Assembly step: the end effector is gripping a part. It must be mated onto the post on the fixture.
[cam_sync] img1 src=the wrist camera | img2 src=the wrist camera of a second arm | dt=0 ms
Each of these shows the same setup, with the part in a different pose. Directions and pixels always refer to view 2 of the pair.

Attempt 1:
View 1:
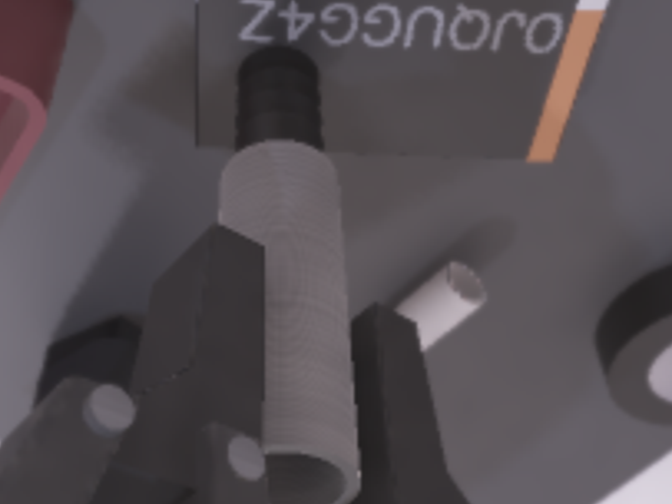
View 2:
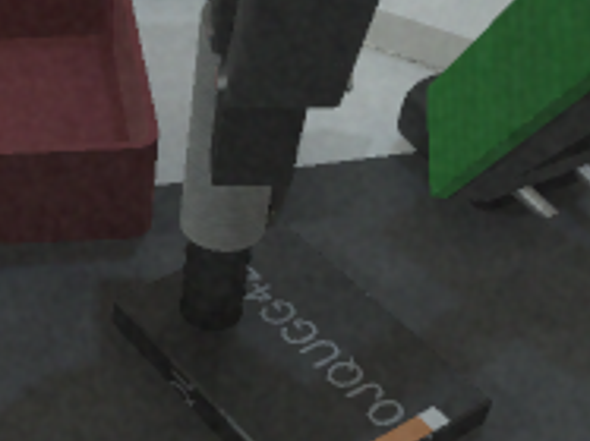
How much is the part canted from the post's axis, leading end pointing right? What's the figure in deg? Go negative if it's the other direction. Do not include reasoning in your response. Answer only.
0
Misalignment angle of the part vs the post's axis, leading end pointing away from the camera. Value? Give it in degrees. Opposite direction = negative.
0
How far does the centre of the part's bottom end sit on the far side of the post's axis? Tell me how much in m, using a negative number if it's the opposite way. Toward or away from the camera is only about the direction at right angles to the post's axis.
0.0000
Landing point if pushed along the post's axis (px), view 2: [220, 234]
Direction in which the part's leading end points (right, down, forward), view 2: [0.02, 0.71, 0.71]

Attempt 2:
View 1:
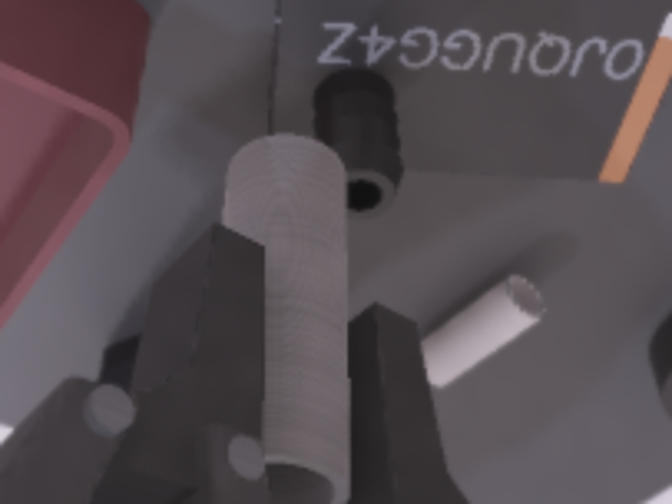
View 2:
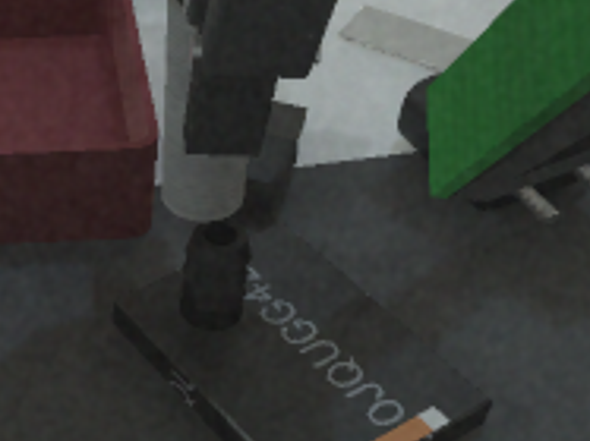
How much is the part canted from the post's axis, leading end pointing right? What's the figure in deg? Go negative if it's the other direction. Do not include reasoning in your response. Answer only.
+2
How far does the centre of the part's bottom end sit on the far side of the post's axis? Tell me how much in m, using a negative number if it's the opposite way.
+0.0116
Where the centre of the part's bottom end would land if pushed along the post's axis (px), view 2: [202, 197]
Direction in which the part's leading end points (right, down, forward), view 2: [0.06, 0.71, 0.70]

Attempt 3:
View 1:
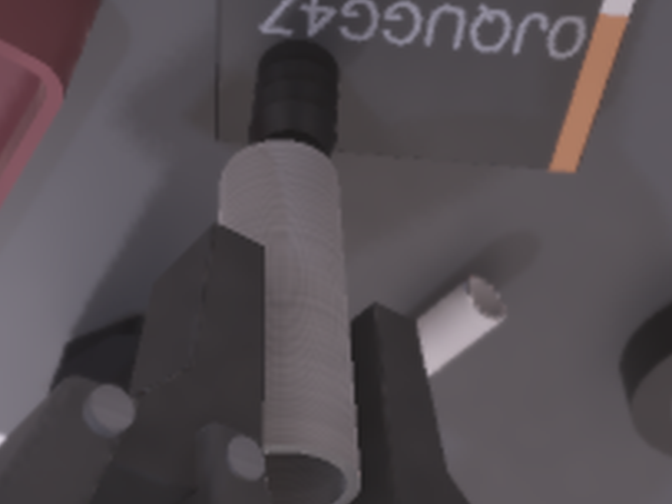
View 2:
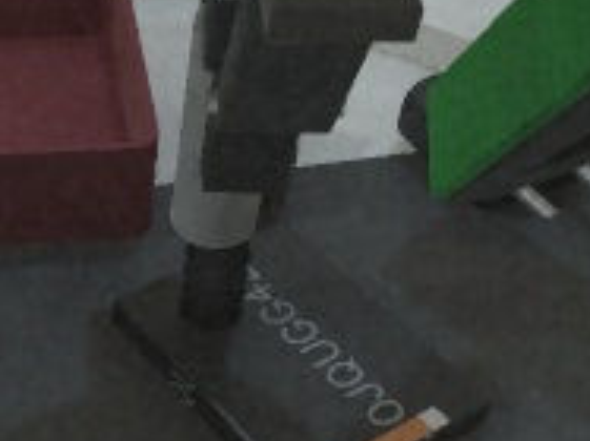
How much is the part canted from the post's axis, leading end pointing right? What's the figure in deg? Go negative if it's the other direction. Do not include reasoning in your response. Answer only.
-1
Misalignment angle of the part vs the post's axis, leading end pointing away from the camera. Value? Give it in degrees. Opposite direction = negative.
+5
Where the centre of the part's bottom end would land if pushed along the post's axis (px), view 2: [211, 233]
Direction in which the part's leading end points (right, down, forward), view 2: [0.01, 0.64, 0.76]

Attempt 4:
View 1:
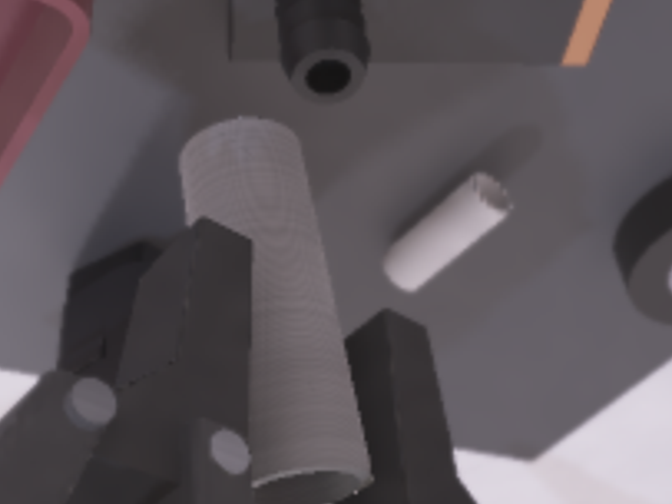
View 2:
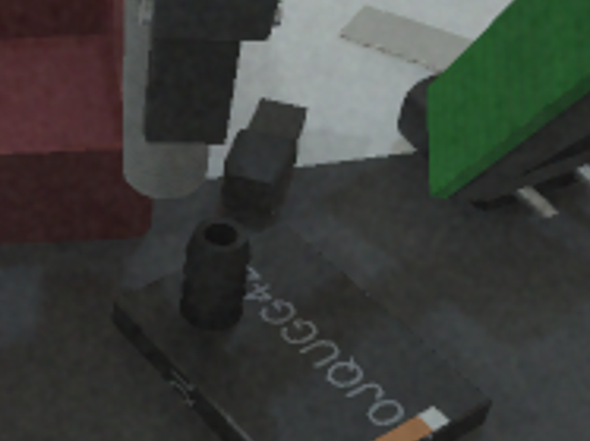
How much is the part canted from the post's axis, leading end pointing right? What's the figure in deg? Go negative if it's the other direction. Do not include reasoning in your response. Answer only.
+1
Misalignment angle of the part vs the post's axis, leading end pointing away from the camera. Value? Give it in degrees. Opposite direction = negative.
+9
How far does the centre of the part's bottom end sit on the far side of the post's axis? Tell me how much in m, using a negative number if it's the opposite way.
+0.0067
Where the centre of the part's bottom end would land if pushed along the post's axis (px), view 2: [161, 207]
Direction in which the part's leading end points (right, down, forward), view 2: [0.06, 0.59, 0.81]

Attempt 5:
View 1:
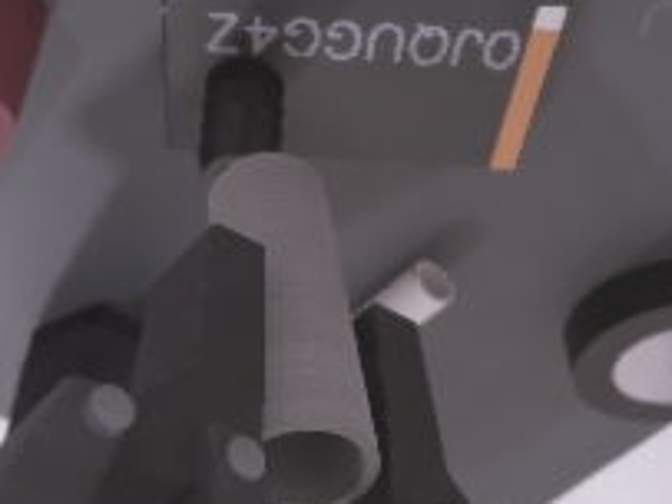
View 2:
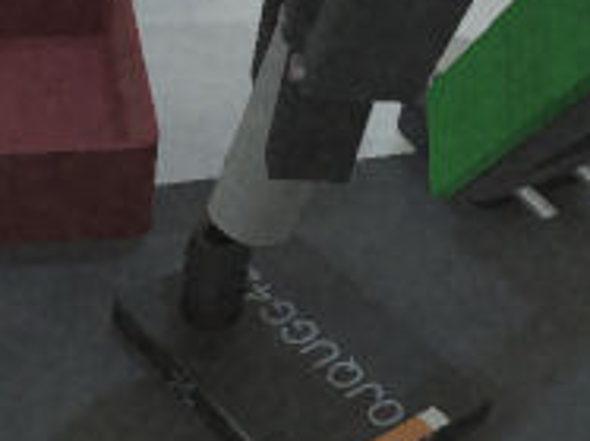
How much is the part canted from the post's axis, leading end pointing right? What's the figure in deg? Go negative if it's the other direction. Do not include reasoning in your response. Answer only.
-11
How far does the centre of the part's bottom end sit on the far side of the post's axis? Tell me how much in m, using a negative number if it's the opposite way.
-0.0012
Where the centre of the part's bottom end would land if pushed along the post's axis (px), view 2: [246, 241]
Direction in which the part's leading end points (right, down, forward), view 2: [-0.17, 0.70, 0.70]
